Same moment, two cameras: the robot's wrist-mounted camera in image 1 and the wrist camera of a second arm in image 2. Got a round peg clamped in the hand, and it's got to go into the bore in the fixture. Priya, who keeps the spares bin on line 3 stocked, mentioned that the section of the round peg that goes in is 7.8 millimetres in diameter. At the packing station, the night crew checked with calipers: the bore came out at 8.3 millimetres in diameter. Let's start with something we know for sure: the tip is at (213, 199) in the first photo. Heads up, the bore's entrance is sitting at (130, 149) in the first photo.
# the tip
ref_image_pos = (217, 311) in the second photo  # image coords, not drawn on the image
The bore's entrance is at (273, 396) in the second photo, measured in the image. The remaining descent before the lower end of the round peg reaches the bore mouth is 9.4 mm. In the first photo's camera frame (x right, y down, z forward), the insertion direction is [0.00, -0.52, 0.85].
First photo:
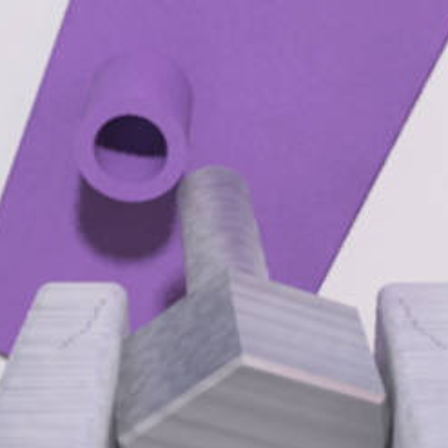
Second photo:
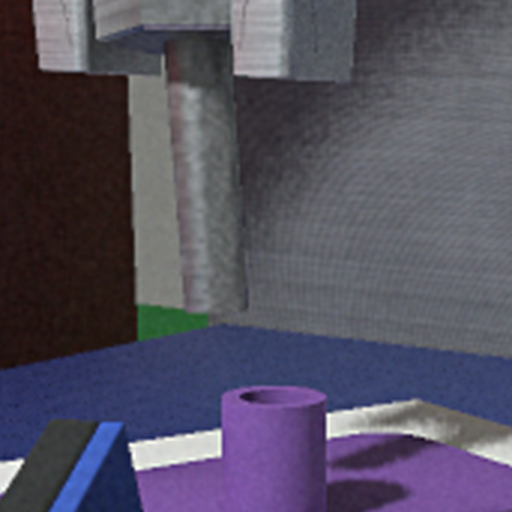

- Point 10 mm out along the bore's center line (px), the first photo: (122, 187)
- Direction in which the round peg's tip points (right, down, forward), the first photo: [-0.11, -0.56, 0.82]
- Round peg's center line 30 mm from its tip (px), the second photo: (198, 61)
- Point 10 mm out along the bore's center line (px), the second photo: (272, 315)
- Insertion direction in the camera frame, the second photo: [-0.04, 0.97, 0.26]
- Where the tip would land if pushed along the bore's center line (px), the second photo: (218, 385)
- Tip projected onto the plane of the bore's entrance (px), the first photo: (215, 163)
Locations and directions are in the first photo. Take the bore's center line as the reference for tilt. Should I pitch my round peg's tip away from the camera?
Yes.
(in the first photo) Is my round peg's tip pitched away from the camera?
No.
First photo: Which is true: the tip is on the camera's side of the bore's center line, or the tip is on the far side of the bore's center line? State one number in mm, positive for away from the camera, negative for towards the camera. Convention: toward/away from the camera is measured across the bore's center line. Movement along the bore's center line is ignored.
0
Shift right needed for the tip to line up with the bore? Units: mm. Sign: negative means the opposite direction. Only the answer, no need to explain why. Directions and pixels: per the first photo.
-10
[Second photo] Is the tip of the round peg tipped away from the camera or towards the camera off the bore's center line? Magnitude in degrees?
Towards, 6.1 degrees
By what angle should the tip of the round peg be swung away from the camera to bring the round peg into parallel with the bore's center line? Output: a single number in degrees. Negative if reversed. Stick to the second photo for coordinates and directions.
+6.1
